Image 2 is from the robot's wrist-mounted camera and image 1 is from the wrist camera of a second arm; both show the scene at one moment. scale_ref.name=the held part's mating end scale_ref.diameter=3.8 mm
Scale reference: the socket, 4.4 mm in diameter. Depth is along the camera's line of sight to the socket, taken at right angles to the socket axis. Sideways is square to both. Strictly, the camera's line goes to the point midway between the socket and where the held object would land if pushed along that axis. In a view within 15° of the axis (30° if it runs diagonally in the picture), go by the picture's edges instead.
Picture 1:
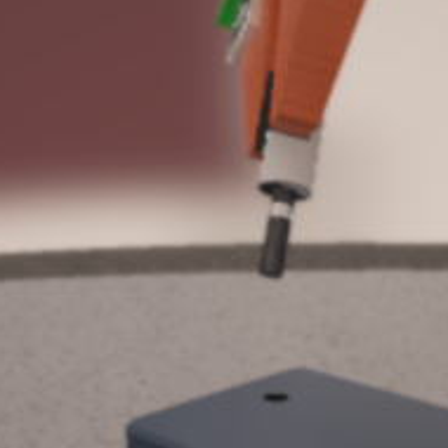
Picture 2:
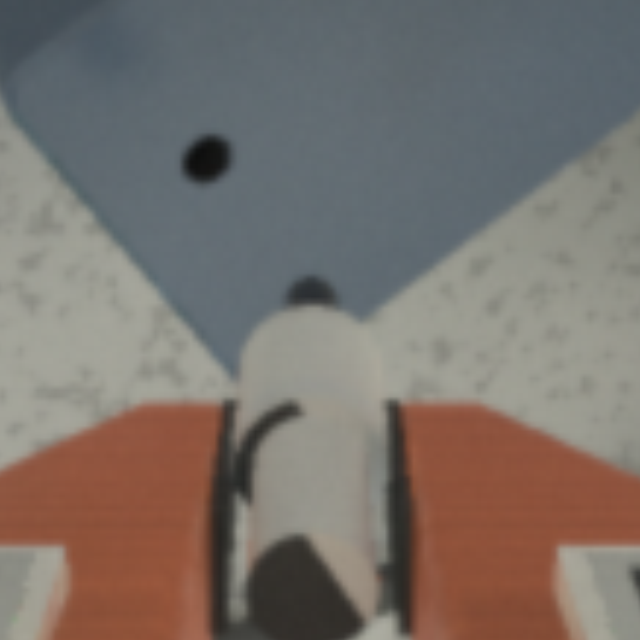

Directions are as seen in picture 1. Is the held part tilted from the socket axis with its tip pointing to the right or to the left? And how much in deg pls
9° left

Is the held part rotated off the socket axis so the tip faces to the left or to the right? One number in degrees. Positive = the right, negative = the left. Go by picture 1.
-9

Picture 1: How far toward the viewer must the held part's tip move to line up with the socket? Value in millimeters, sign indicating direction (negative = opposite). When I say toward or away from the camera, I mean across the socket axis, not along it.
-0.5

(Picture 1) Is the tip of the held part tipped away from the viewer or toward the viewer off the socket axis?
Toward

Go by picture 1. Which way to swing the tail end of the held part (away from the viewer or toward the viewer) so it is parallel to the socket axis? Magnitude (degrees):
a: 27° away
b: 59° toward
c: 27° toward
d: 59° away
c
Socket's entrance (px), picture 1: (276, 397)
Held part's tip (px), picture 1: (270, 275)
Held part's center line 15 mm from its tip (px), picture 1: (285, 186)
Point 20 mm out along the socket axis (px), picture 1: (276, 275)
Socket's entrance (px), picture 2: (207, 160)
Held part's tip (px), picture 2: (311, 302)
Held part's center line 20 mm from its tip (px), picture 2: (311, 409)
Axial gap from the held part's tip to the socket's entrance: 20.1 mm
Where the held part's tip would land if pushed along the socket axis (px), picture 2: (210, 170)
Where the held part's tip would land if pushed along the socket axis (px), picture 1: (270, 398)
